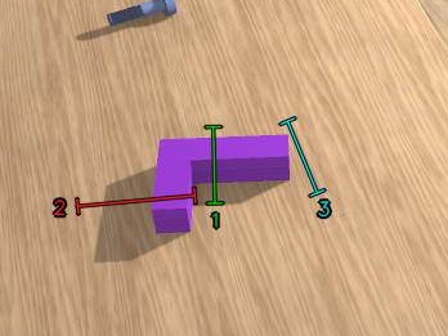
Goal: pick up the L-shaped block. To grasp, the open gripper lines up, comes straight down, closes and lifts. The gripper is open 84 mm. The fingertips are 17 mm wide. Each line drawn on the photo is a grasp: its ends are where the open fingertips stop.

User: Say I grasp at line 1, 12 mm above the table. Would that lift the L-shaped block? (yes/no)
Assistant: yes
